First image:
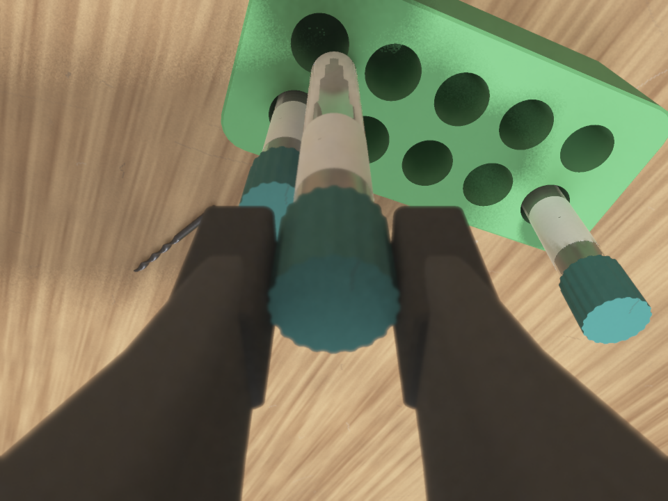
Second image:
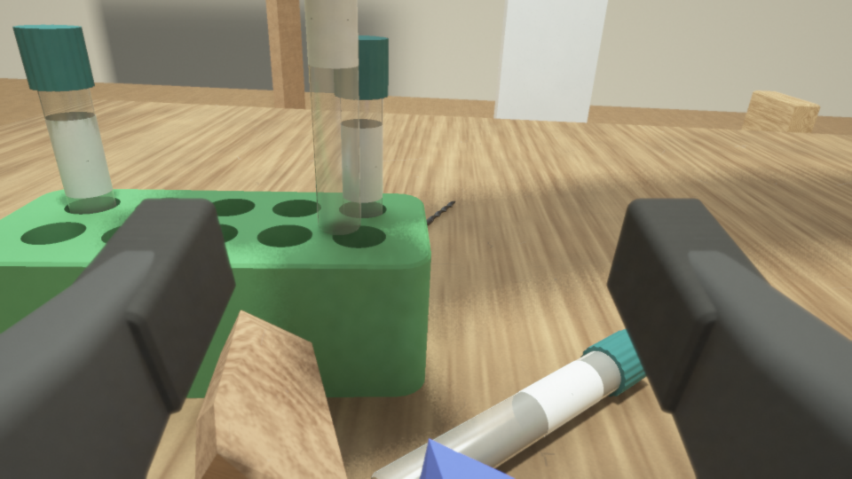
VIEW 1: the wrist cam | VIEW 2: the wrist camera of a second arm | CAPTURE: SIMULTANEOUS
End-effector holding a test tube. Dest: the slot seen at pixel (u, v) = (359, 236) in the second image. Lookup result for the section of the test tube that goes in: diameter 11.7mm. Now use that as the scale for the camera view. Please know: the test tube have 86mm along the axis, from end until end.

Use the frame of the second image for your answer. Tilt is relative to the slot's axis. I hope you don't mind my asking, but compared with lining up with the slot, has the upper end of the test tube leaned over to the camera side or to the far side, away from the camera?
Camera side
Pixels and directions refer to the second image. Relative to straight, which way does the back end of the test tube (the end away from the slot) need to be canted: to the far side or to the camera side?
Far side
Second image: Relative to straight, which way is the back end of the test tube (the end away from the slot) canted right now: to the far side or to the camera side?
Camera side
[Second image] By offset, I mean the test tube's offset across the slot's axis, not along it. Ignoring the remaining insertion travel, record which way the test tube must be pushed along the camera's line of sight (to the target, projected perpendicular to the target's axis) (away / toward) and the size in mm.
Toward, 6.0 mm
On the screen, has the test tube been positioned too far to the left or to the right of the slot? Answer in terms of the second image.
It has been positioned too far to the left.
